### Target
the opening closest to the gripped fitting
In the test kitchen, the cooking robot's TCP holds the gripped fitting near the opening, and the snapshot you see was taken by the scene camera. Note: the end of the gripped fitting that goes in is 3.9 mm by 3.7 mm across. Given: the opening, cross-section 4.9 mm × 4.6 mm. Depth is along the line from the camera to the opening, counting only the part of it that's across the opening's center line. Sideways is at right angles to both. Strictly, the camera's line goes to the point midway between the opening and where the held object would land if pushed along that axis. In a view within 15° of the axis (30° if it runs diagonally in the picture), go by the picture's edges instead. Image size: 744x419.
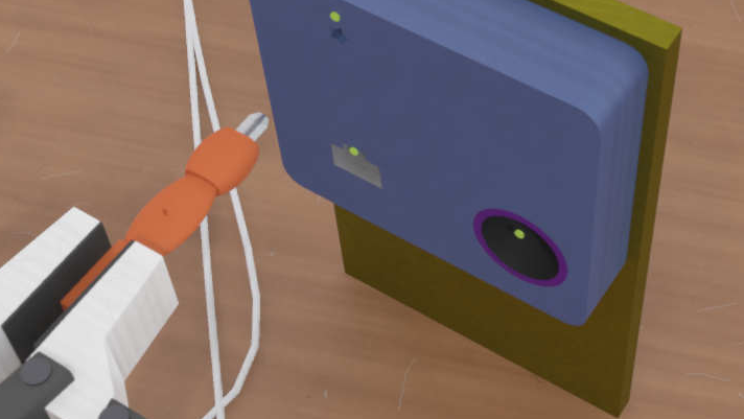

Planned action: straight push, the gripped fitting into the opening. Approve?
Yes. It's lined up and straight, so push it straight in.
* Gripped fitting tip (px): (263, 116)
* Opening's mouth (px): (338, 35)
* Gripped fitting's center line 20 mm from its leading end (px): (193, 192)
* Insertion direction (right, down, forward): [0.53, -0.68, 0.51]
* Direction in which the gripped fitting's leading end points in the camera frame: [0.53, -0.68, 0.51]
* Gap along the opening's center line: 23 mm
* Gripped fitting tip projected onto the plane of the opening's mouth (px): (338, 35)
